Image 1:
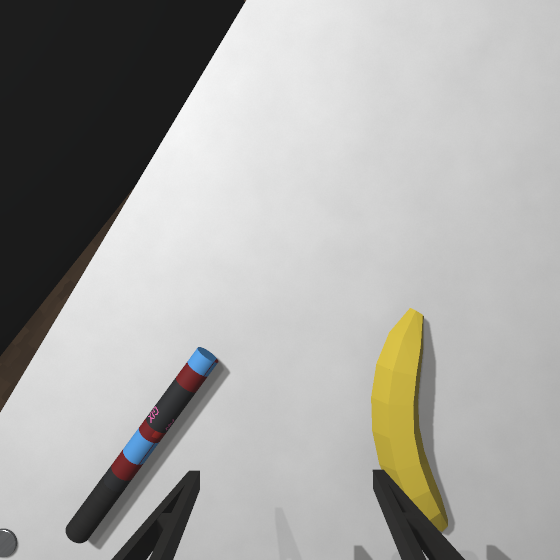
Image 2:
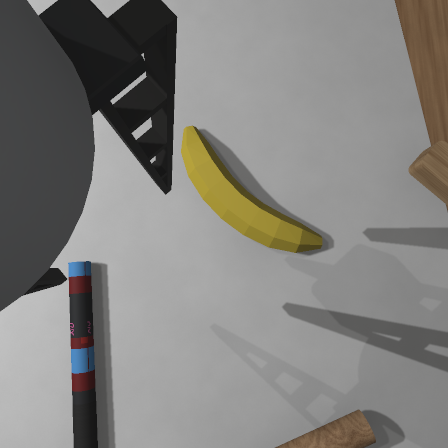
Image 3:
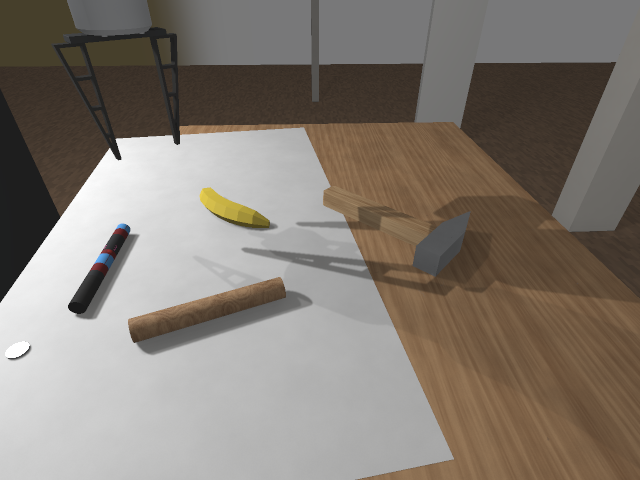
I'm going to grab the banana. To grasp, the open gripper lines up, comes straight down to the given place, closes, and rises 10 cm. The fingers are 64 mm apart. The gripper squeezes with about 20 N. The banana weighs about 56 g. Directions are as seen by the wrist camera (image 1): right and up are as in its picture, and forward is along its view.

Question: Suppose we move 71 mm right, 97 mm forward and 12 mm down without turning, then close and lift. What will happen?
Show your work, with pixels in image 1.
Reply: Open fingertips: (346, 418) and (449, 417)
Their height above the table: 10 mm
Way in: clear.
The fingers overlap it by 15 mm from their tips.
Width at the pads: 28 mm
Once gripped, the pads press on it head-on.
Weight: about 56 g
Center of mass: (404, 426), 8 mm horizontally from the middle of where it's gripped
The pads can hold that.
Answer: It's held firmly, and lifts cleanly.

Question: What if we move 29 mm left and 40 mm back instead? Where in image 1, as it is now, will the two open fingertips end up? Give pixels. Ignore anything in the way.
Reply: (61, 557) and (301, 557)

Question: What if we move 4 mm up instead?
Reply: (199, 469) and (372, 468)

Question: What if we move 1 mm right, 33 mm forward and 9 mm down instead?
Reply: (217, 463) and (358, 462)

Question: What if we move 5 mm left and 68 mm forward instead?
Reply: (216, 415) and (334, 415)

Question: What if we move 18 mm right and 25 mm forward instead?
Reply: (252, 450) and (399, 449)

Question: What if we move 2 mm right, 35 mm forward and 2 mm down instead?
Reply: (220, 444) and (358, 444)
